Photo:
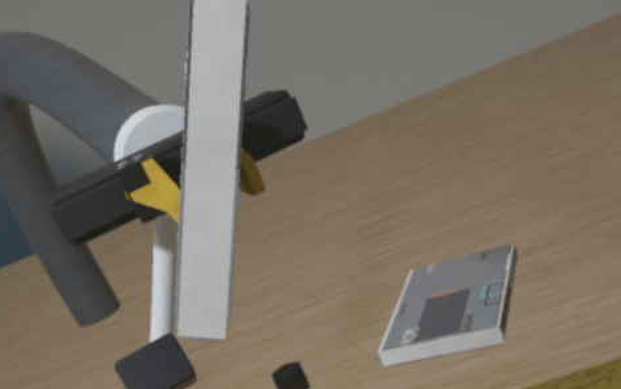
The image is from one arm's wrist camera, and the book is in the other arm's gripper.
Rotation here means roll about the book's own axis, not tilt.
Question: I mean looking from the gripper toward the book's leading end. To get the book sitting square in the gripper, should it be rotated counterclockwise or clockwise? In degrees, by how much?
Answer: clockwise, 30.0°

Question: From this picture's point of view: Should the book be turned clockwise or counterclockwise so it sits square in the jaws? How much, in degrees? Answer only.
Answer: counterclockwise, 30.0°
